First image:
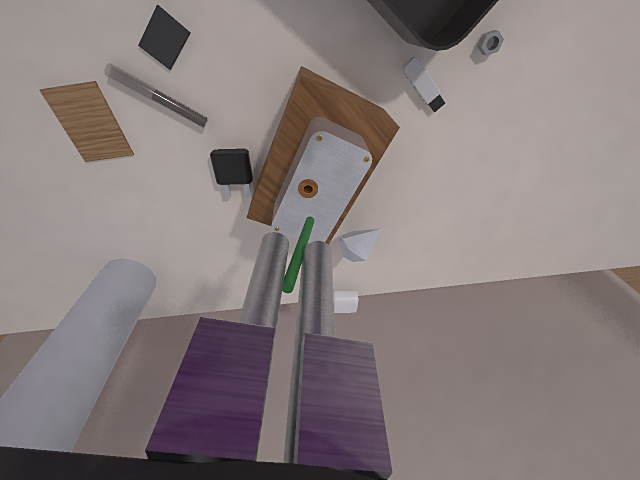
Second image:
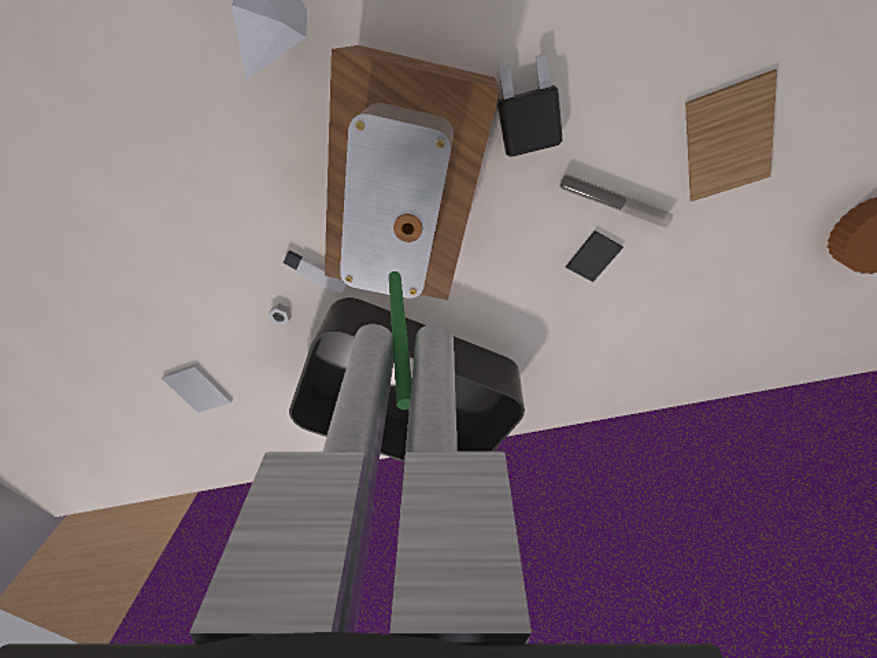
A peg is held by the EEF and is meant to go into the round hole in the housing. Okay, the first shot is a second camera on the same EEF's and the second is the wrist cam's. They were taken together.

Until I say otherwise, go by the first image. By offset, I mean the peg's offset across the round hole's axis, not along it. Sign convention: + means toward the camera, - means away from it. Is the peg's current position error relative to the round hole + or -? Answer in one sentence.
The error is +.
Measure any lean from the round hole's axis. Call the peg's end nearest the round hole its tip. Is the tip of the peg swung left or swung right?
It's swung right.
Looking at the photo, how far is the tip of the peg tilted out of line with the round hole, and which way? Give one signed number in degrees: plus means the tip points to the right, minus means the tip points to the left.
9.1°
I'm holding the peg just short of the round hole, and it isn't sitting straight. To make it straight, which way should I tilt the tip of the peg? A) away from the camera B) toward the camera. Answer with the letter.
B
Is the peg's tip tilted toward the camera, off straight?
No.
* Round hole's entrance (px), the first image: (308, 189)
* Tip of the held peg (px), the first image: (310, 220)
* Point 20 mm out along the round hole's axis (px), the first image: (308, 202)
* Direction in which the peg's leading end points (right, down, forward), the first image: [0.10, -0.45, 0.89]
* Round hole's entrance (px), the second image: (407, 229)
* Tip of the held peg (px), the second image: (394, 276)
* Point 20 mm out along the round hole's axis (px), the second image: (402, 245)
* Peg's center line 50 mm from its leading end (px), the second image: (401, 360)
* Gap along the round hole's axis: 45.7 mm
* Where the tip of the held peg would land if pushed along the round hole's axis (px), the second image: (407, 233)
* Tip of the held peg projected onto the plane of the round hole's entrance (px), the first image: (309, 186)
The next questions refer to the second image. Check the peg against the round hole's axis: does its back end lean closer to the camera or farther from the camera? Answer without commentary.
Farther
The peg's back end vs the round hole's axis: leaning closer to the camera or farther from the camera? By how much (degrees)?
Farther, 2.7°
